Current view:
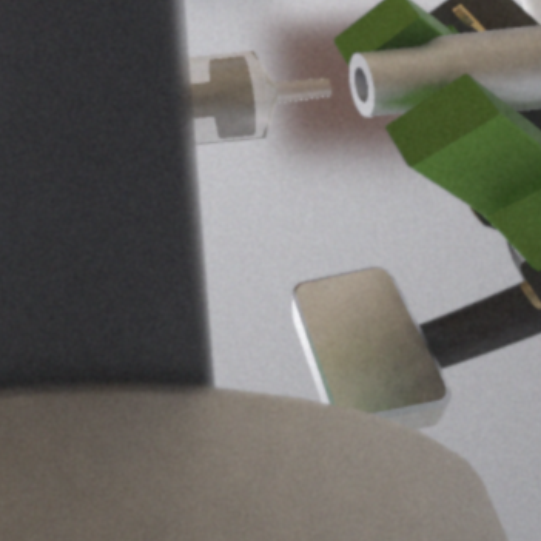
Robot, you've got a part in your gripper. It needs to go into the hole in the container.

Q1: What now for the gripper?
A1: It's lined up and straight, so guide it straight in.
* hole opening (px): (361, 84)
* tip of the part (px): (328, 87)
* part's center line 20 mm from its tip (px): (216, 98)
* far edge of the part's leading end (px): (325, 87)
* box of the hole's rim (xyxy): [354, 66, 368, 102]
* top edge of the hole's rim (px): (358, 66)
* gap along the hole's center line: 5.8 mm
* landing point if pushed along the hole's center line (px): (361, 83)
